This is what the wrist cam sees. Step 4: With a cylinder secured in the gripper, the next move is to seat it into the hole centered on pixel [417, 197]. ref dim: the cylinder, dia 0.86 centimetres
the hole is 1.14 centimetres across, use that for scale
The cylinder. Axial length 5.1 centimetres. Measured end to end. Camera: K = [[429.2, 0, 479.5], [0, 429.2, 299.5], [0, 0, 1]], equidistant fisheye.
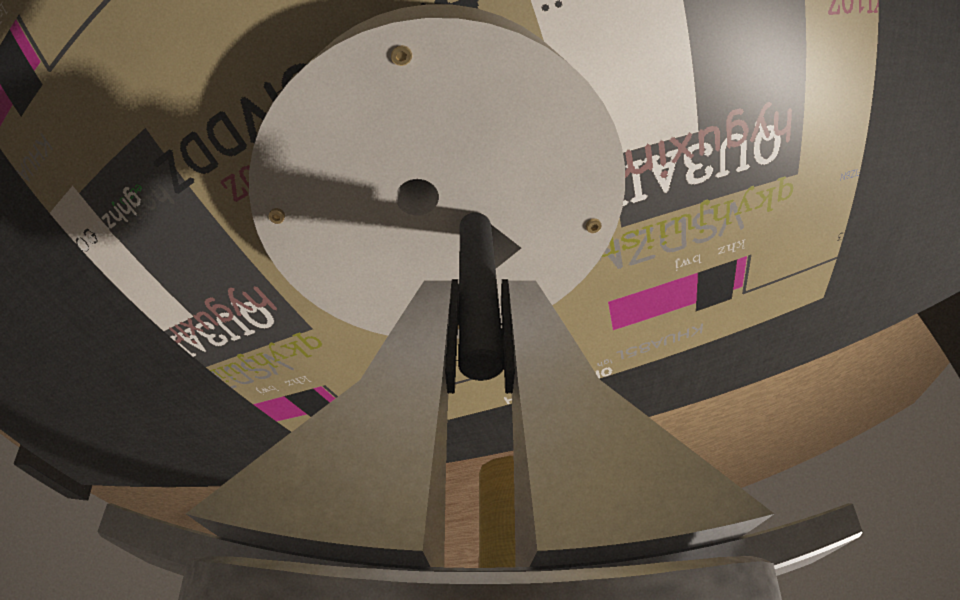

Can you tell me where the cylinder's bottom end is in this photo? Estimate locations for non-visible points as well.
(475, 225)

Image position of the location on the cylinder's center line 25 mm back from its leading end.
(477, 279)

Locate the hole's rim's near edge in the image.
(415, 178)

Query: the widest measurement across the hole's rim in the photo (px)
43

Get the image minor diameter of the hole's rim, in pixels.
37

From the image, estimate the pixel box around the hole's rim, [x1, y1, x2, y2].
[395, 178, 438, 215]

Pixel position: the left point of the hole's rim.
(395, 199)

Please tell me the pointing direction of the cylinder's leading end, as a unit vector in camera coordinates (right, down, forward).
[-0.03, -0.64, 0.77]

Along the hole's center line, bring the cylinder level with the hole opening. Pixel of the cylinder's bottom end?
(475, 223)

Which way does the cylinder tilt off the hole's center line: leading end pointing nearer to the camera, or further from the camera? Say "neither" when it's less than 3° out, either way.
further

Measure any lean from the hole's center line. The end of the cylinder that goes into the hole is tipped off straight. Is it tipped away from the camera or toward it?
away

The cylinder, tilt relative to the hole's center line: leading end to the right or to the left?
right

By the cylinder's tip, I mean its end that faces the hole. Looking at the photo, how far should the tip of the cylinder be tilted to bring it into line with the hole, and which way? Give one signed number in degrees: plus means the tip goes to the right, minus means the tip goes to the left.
-3°

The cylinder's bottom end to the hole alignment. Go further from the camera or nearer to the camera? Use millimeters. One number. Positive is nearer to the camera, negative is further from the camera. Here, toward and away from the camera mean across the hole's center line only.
10

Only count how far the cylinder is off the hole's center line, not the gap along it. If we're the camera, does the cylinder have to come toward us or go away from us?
toward us
